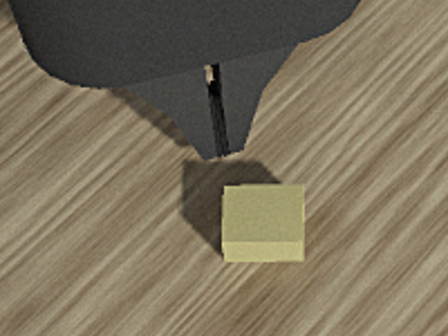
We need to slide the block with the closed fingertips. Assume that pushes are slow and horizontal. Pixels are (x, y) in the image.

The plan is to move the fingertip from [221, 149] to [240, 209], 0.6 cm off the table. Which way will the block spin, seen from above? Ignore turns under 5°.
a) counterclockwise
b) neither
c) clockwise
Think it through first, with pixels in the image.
In the image, it goes mostly down.
The center of mass is at [263, 223].
The push's line passes left of the center of mass.
Pushing down, left of the center of mass, turns it counterclockwise.
Answer: a
